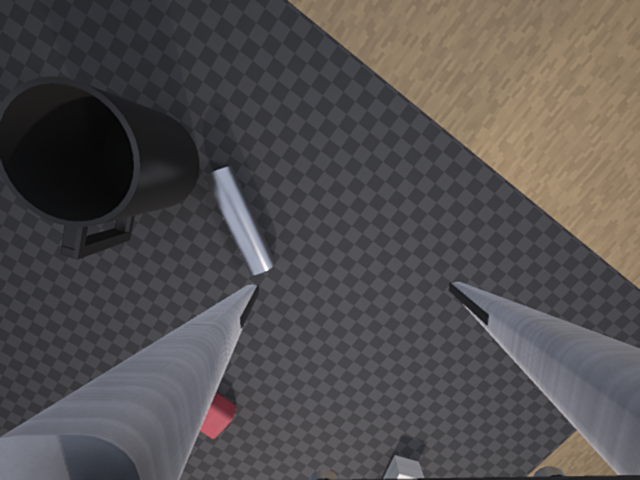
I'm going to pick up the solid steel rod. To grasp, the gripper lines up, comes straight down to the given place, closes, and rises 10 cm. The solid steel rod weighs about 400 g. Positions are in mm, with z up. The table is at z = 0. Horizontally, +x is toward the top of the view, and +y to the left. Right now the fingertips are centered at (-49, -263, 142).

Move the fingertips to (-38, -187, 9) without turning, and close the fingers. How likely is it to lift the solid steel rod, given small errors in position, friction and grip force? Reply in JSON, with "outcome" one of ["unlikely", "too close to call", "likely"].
{"outcome": "likely"}

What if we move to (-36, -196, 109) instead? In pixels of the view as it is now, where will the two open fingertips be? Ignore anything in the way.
(155, 247) and (315, 245)

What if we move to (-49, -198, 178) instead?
(69, 326) and (320, 323)

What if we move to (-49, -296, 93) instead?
(324, 260) and (468, 258)

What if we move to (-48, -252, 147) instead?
(233, 291) and (430, 289)

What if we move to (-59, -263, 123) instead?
(266, 293) and (433, 290)

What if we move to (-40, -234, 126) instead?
(210, 261) and (384, 259)

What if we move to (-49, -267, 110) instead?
(275, 269) and (433, 267)
